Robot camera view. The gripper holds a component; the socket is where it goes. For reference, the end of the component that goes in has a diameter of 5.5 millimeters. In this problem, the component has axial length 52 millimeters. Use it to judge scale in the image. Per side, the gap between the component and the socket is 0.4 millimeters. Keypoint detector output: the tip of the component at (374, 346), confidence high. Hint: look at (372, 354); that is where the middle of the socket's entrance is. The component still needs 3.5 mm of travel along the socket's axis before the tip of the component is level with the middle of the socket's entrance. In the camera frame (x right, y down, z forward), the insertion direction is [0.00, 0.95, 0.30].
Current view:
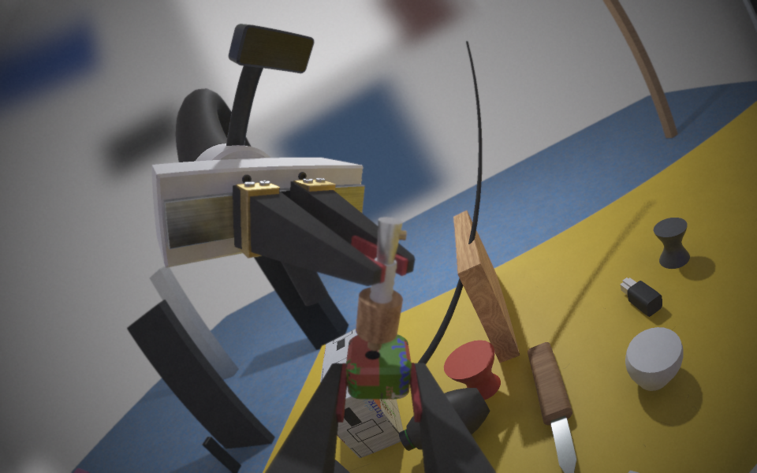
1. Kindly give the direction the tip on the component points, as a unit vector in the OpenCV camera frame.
[-0.10, 0.94, 0.33]
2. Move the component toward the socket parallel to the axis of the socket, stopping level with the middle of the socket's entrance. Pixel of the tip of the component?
(374, 353)
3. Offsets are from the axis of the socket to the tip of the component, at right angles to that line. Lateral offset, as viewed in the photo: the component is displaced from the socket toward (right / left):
Right
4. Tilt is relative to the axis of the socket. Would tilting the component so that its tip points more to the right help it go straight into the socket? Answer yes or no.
yes
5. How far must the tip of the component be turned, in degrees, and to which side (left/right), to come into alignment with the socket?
6 degrees, right
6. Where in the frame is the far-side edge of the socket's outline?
(372, 350)
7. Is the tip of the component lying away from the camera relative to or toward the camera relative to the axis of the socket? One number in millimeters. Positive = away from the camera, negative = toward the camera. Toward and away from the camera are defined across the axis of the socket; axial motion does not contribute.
1.0
